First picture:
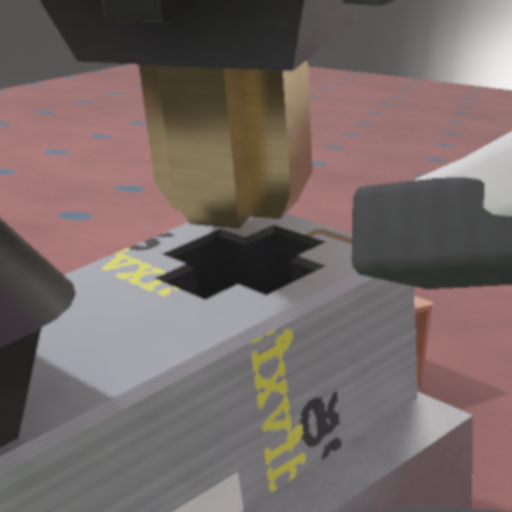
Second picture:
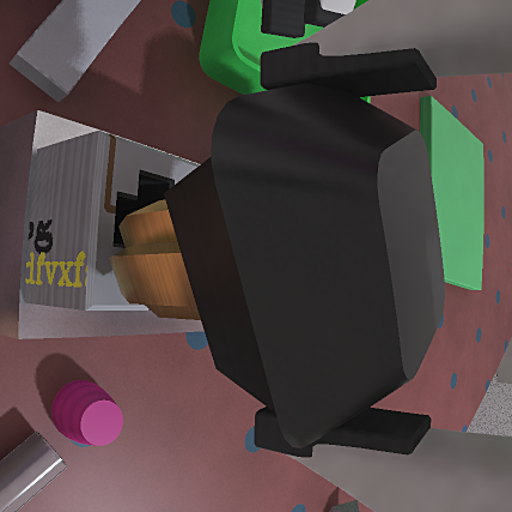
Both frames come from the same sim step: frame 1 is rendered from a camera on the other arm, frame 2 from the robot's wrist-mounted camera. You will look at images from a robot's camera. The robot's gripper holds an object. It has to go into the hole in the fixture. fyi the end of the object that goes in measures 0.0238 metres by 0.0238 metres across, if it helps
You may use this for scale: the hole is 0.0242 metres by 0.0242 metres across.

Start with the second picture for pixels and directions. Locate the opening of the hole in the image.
(154, 225)

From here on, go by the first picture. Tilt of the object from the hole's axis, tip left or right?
Left

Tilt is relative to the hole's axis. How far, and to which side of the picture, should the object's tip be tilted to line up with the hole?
2° to the right

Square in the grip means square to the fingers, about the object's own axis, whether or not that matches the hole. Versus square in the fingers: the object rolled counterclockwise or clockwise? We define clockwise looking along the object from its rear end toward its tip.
Counterclockwise

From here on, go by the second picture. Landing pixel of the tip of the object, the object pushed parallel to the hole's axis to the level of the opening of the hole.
(130, 259)

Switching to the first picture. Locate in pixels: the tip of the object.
(236, 205)

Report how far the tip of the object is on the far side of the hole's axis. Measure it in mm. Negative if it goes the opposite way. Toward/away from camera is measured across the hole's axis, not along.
+12

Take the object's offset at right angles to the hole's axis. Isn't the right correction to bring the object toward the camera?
Yes

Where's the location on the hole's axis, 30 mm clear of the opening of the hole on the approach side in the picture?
(216, 69)

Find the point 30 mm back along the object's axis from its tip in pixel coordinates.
(219, 17)

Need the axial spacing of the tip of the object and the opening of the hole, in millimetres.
5 mm

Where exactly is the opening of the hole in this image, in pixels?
(241, 259)

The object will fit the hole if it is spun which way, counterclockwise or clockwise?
clockwise

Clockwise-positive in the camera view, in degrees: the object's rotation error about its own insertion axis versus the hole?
-27°

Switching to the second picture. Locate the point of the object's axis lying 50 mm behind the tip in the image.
(347, 251)

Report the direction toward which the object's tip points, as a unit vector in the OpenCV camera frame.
[-0.81, 0.02, 0.58]

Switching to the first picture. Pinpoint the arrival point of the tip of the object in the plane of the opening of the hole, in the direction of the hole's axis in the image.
(240, 231)

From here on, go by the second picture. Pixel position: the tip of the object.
(144, 259)

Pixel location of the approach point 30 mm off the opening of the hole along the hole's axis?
(255, 219)

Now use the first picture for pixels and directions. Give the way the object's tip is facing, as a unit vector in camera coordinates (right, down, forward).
[0.04, 0.83, 0.55]

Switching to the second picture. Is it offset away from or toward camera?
Toward

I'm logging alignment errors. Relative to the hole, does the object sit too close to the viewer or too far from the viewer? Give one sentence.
It sits too close to the viewer.
